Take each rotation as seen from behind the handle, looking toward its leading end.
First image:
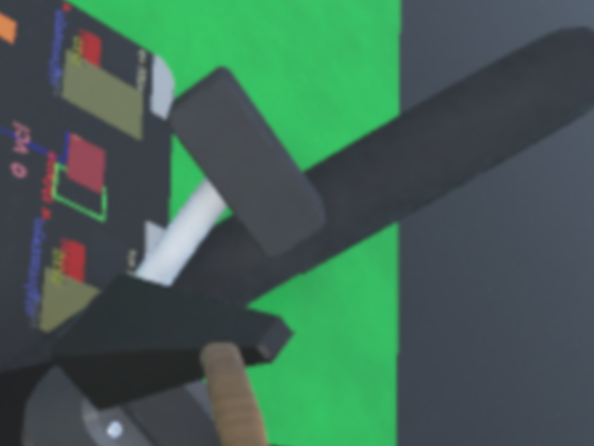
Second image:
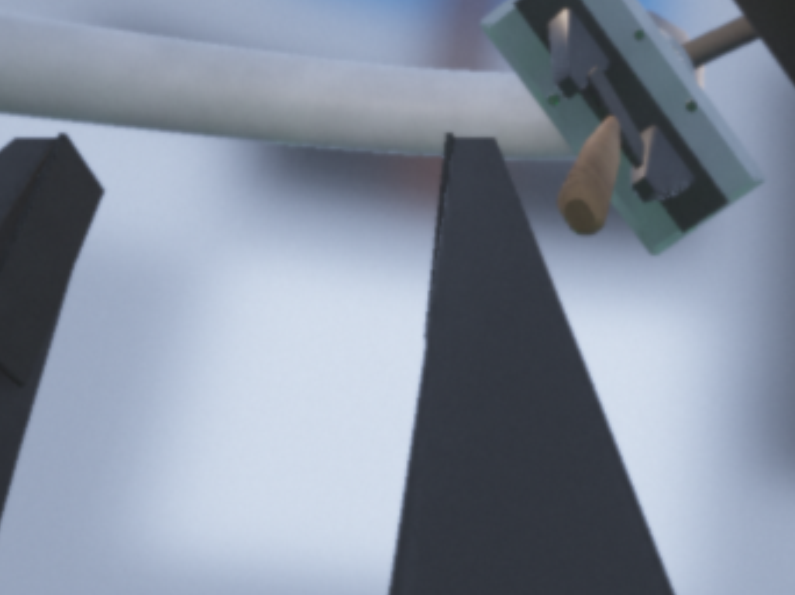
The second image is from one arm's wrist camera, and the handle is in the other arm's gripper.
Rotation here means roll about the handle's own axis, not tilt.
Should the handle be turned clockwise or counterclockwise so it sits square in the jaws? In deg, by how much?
Clockwise, 6 degrees
